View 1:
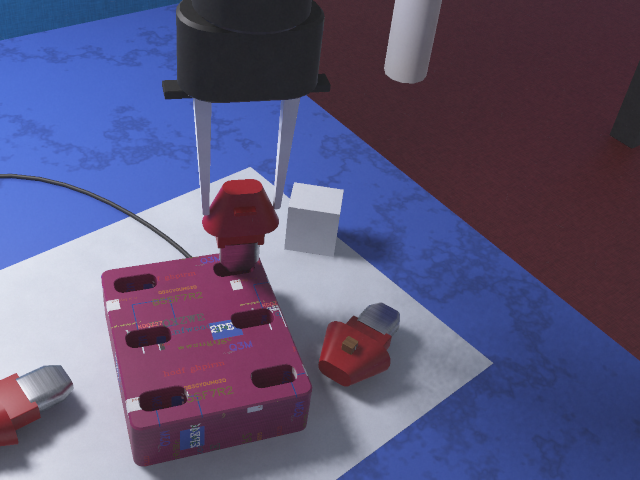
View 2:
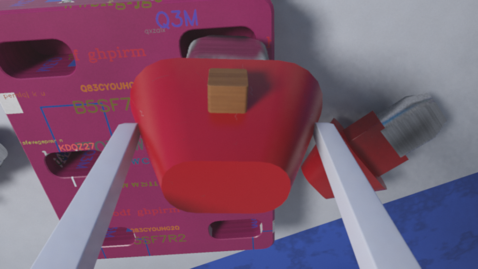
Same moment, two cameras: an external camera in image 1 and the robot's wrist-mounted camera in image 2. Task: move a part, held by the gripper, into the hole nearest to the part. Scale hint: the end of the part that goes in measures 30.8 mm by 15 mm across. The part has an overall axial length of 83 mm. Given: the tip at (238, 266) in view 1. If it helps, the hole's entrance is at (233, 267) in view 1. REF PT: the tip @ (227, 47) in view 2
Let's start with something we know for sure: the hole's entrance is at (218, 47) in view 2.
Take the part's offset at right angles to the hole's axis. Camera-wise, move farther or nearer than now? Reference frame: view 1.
Nearer

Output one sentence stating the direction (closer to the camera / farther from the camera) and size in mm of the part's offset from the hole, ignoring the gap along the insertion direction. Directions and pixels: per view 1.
The part is 1 mm farther from the camera.

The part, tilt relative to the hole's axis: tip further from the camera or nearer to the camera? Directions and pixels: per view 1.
Further

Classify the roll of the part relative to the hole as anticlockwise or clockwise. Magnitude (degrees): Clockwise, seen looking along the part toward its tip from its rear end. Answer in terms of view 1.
5° clockwise

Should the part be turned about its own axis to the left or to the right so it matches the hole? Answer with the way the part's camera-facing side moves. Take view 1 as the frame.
Right

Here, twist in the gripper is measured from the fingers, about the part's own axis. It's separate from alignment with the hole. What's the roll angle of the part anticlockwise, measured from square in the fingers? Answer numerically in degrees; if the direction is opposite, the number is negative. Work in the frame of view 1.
-1

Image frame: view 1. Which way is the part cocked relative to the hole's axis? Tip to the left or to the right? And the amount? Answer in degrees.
0°

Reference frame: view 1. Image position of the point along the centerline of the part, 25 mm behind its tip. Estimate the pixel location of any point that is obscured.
(239, 243)

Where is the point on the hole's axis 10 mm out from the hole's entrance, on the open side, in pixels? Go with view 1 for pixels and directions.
(234, 258)

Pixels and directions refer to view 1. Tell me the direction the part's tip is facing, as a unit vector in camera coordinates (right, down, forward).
[-0.10, 0.72, 0.68]

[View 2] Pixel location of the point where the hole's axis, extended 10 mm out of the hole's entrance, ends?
(218, 56)

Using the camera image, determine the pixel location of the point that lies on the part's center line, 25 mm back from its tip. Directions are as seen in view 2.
(227, 74)

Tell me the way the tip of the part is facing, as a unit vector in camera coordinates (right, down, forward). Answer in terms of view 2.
[-0.02, -0.59, 0.81]

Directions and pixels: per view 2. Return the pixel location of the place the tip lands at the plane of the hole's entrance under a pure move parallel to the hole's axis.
(227, 47)

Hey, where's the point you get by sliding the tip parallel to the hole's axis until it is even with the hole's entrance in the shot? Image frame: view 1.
(238, 266)
